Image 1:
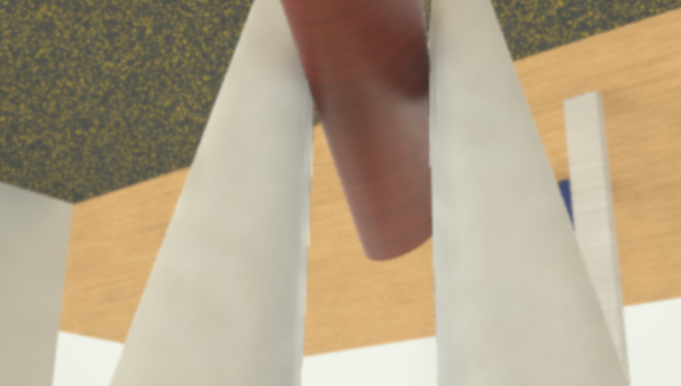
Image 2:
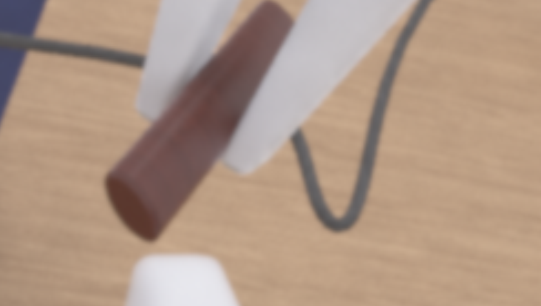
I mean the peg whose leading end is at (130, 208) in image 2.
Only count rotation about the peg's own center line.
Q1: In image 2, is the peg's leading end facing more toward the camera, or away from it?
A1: Toward

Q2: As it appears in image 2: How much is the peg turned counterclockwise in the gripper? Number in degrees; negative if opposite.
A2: -32
